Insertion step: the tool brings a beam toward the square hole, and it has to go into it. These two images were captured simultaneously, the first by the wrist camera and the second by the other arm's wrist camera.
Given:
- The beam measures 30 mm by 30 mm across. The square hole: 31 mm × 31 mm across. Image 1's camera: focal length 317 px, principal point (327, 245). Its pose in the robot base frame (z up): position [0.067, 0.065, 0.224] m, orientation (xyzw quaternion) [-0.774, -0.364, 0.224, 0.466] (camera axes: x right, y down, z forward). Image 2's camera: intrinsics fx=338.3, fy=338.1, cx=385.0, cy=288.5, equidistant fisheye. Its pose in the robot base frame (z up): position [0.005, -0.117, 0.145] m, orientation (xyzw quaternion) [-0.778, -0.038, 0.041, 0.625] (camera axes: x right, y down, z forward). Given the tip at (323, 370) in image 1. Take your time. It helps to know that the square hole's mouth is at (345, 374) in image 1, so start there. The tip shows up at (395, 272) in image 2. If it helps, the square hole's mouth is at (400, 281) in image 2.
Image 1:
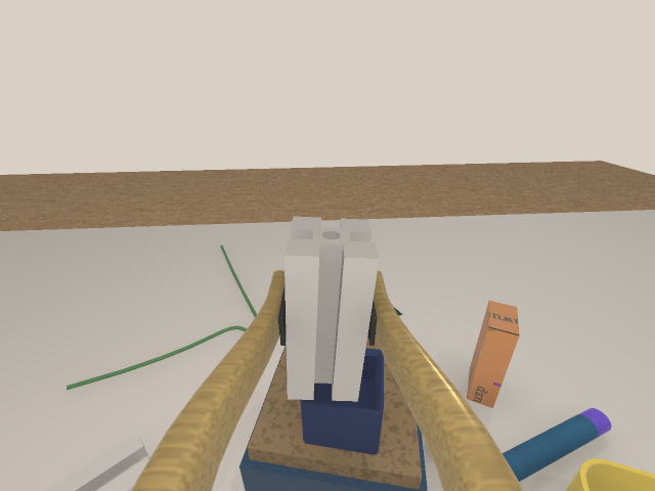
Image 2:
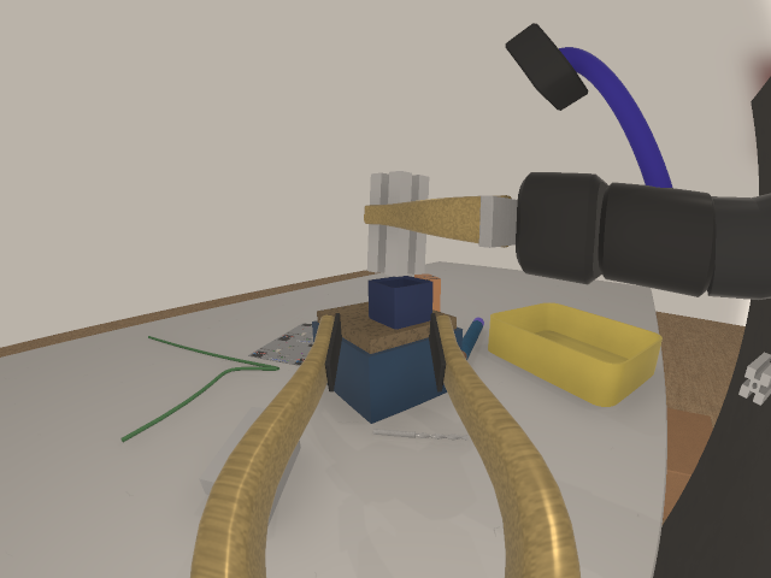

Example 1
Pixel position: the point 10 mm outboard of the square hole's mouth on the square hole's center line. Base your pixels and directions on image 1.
(345, 359)
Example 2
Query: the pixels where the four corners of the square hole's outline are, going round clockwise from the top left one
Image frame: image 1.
(320, 347), (377, 354), (375, 406), (307, 397)
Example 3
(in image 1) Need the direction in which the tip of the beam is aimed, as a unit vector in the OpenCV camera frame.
[-0.05, 0.87, 0.49]
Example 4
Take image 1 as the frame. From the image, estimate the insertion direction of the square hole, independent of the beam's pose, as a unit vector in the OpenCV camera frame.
[0.01, 0.89, 0.46]
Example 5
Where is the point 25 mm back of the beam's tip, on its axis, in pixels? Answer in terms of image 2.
(397, 238)
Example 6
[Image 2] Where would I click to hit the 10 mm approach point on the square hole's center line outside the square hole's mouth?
(400, 268)
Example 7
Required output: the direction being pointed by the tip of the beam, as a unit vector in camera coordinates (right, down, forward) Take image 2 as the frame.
[-0.04, 0.98, 0.20]
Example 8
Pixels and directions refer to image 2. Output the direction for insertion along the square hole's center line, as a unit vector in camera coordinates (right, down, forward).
[0.02, 0.98, 0.21]
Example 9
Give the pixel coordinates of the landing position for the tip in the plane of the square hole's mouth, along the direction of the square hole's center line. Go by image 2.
(395, 284)
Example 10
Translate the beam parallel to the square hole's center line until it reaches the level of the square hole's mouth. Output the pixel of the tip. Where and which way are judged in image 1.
(323, 383)
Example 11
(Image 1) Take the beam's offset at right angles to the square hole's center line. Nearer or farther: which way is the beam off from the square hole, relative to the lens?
Nearer
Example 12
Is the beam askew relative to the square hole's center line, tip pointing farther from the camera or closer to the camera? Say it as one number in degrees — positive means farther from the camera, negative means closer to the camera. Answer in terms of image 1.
1
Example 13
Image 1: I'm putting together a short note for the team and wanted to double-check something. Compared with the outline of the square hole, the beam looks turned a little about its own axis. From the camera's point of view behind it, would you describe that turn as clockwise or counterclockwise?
Counterclockwise
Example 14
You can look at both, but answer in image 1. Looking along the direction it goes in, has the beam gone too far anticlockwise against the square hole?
Yes
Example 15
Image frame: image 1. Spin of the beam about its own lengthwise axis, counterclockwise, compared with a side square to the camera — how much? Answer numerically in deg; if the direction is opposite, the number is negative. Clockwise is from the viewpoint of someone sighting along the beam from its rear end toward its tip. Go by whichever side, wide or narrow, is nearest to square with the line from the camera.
2
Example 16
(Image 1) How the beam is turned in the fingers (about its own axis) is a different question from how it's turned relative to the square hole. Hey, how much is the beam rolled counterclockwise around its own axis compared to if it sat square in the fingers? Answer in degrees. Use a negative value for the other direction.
0
